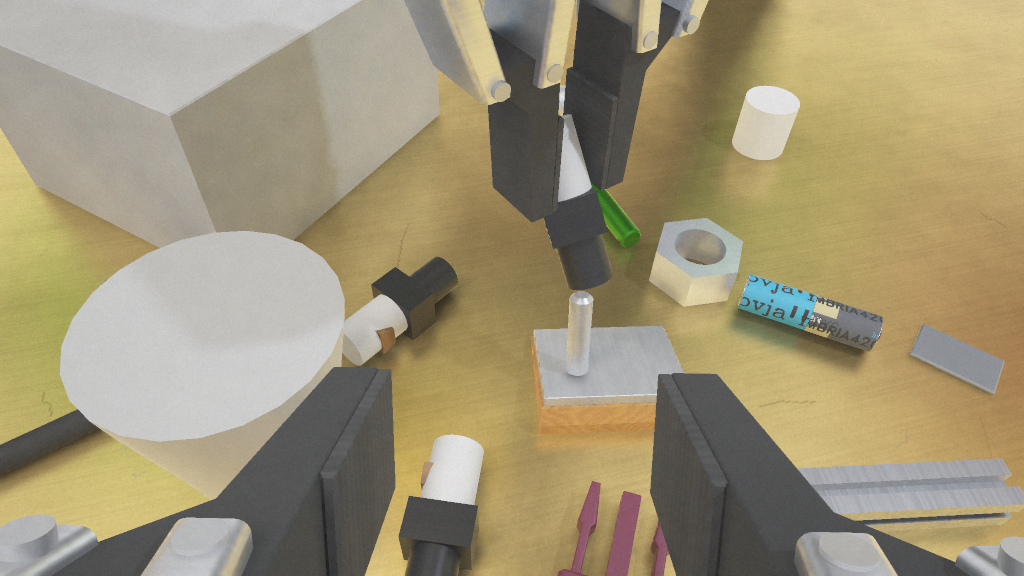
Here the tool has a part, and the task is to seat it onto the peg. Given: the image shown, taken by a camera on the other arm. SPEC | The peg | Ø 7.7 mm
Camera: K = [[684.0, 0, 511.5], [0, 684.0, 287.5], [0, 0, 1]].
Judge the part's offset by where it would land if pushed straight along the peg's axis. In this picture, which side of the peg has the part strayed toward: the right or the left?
It has strayed toward the right.

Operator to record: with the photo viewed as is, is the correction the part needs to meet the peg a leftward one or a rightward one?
Leftward

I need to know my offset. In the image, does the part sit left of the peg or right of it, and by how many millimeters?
Right of it, 2 mm

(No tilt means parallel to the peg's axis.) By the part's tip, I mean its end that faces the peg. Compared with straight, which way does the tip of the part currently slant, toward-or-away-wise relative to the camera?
Toward the camera

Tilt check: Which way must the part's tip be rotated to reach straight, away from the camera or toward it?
The tip must be rotated 10° away from the camera.

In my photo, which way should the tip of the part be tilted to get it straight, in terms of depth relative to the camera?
Away from the camera

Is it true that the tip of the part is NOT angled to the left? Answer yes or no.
yes

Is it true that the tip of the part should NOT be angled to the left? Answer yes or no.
no

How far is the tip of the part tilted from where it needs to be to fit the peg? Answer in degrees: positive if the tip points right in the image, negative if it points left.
+19°

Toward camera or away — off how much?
3 mm toward the camera.

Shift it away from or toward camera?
Away

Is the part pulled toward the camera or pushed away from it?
pulled
